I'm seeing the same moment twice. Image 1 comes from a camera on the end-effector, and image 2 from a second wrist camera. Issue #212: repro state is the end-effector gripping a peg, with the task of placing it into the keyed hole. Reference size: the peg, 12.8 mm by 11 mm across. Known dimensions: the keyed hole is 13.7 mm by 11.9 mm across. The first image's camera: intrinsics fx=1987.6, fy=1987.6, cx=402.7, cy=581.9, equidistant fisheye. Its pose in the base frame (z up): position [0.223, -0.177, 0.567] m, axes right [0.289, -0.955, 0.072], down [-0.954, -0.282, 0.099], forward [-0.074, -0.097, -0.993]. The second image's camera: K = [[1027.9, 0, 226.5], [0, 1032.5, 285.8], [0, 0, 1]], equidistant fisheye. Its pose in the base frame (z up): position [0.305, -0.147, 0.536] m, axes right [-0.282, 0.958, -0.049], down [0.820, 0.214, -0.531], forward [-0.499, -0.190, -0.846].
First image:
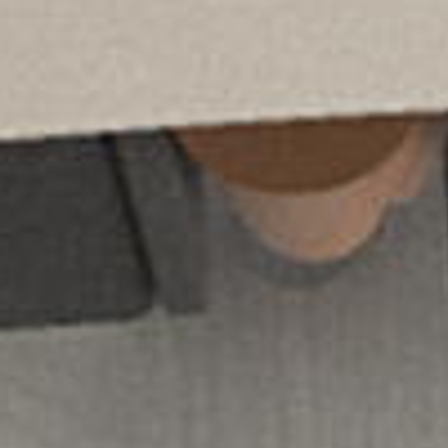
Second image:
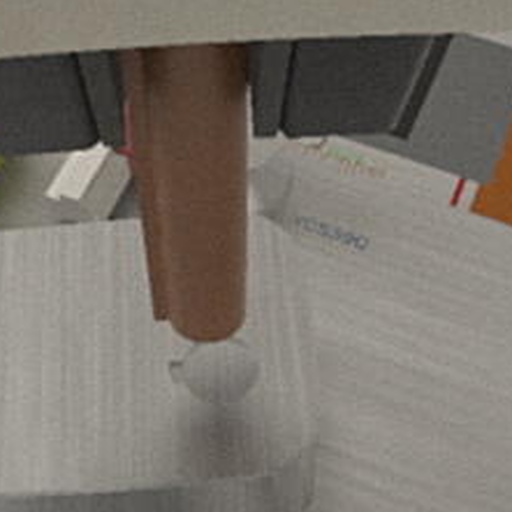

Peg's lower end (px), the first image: x=312, y=189
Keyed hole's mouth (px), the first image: x=298, y=220
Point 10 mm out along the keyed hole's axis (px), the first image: x=300, y=209
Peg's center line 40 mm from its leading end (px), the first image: x=305, y=139
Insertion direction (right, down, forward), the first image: [-0.07, -0.10, 0.99]
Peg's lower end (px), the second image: x=206, y=309
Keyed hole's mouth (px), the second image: x=219, y=367
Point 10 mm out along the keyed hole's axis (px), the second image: x=216, y=335
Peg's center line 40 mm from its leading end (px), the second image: x=196, y=103
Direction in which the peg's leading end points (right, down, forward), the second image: [0.01, 0.56, 0.83]
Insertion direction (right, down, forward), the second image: [0.05, 0.53, 0.85]
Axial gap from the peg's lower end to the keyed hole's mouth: 18.8 mm
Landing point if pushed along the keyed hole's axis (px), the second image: x=215, y=372
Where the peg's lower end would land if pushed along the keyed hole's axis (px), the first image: x=307, y=211
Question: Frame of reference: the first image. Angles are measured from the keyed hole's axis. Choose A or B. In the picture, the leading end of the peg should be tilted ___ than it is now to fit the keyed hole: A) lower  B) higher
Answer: A
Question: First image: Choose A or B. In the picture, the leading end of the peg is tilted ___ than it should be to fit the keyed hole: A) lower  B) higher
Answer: B
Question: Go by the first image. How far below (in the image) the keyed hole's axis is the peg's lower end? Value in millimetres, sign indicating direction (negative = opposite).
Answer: -0.8
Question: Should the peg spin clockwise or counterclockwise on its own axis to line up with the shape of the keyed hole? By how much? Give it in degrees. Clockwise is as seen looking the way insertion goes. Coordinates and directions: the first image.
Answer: 0°
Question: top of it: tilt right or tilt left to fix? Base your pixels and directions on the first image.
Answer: right
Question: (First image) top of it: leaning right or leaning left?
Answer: left
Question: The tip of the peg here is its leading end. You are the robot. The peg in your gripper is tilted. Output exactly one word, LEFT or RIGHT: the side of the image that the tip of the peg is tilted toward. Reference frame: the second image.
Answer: LEFT
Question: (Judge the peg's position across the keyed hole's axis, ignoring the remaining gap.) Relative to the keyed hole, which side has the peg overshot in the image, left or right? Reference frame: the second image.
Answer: Left
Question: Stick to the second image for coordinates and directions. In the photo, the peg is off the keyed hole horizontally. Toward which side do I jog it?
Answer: The right side
